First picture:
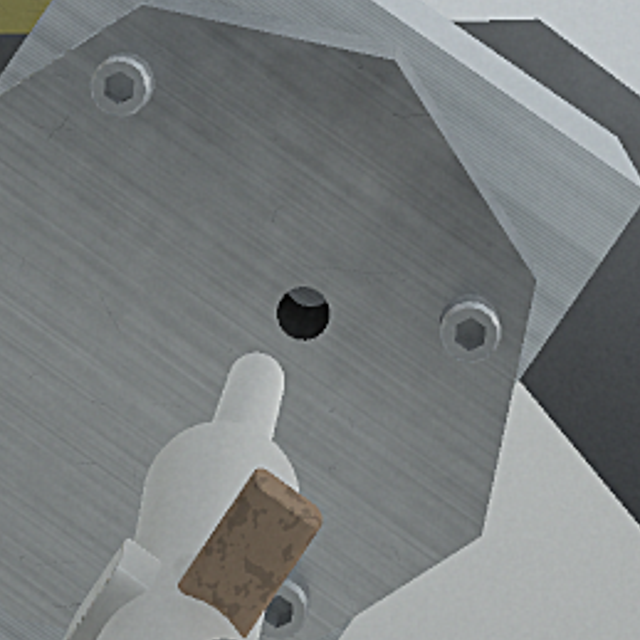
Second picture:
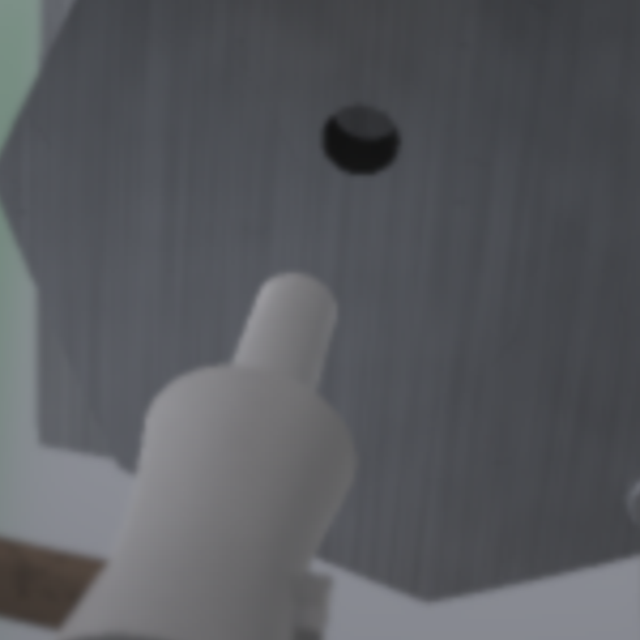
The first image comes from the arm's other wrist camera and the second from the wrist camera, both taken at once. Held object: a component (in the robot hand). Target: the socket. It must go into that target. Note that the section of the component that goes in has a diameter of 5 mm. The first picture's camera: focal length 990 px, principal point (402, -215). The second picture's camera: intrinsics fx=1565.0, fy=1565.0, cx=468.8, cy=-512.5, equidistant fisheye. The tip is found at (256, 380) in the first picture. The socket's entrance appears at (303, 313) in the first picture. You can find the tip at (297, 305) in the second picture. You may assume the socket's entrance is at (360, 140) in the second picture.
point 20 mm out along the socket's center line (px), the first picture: (276, 434)
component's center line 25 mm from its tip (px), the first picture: (194, 595)
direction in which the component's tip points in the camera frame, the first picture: [0.01, 0.05, 1.00]
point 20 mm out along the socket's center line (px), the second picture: (333, 267)
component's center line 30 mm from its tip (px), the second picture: (193, 611)
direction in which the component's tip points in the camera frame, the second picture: [0.06, -0.01, 1.00]
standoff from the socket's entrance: 19 mm
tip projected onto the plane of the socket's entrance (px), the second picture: (328, 183)
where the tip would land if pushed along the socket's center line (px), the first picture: (285, 276)

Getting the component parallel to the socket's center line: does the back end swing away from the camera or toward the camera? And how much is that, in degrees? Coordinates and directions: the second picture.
toward, 2°

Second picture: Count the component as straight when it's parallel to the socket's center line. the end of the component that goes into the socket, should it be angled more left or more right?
left

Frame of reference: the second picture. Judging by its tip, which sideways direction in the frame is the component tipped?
Right

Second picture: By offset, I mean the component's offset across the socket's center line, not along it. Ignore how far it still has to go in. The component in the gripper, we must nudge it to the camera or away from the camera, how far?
To the camera, 4 mm.

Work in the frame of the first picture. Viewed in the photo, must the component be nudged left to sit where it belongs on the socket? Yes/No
No
